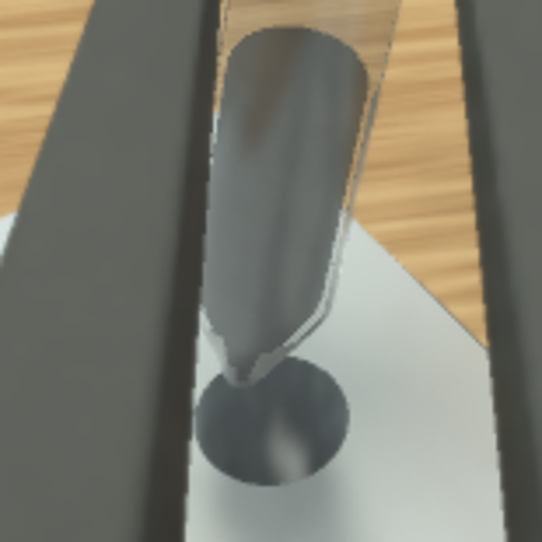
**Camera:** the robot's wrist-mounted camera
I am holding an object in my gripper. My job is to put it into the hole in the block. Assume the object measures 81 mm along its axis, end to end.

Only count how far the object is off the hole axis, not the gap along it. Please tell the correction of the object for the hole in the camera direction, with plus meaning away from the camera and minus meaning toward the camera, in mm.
-4.4 mm

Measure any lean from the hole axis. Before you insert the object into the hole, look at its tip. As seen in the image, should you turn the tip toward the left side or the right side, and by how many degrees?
The right side, 9 degrees

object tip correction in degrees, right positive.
9

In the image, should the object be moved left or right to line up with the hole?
Right

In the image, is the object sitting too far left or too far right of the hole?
Left

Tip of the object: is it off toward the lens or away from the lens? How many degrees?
Away from the lens, 2°

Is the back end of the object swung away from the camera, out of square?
No
